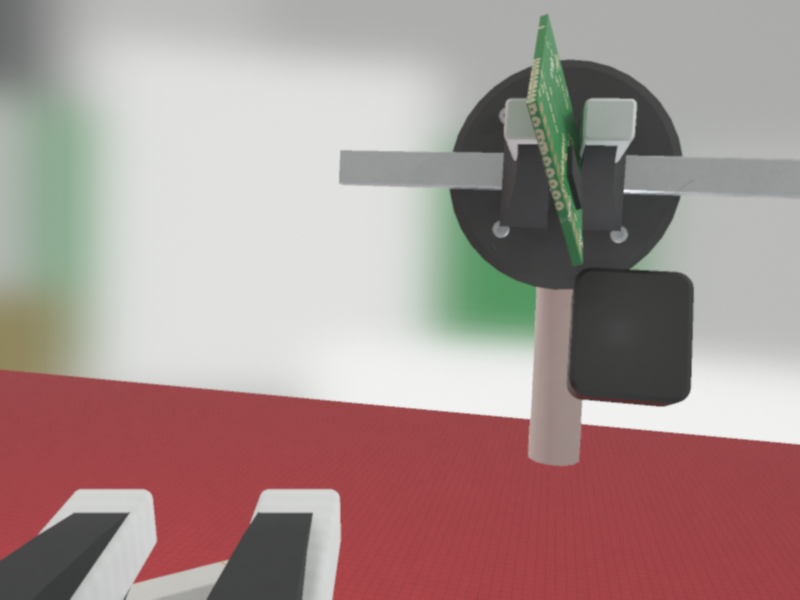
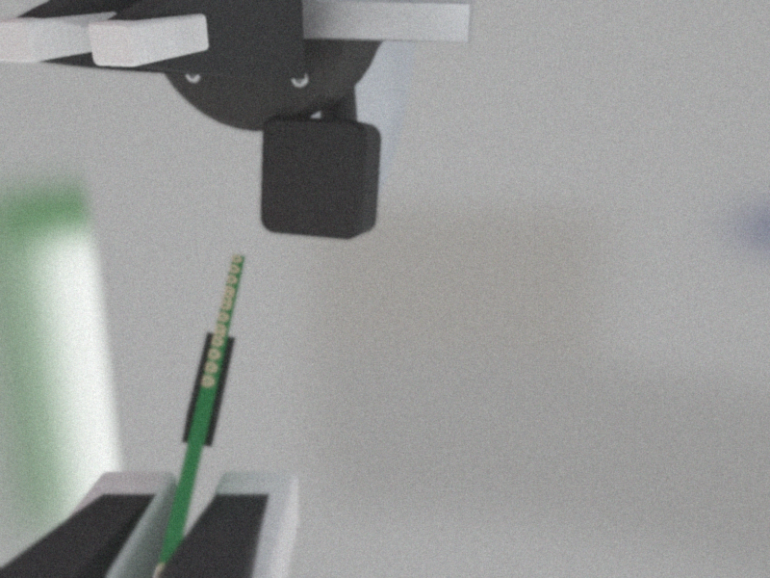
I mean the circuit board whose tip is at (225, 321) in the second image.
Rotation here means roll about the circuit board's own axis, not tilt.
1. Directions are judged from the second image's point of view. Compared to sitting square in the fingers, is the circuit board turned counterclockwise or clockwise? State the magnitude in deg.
clockwise, 17 degrees

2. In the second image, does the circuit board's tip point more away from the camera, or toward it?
away

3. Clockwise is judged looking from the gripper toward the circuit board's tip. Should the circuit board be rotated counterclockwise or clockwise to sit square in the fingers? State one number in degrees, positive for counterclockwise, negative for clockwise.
17

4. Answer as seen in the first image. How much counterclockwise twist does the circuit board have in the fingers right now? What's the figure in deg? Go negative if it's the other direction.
17
